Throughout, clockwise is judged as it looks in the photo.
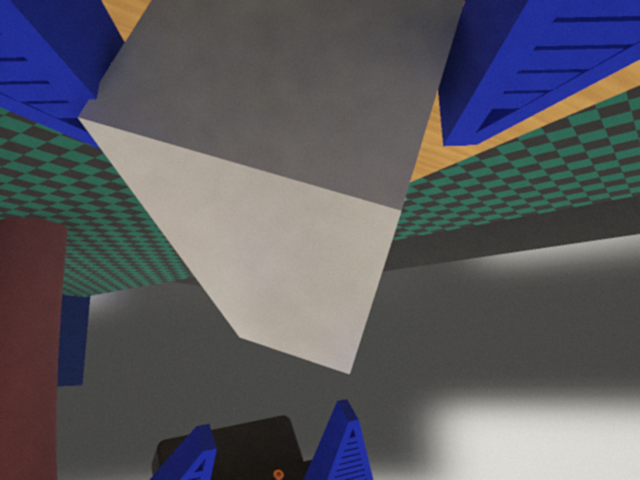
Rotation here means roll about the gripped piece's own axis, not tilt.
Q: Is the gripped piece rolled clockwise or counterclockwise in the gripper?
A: clockwise
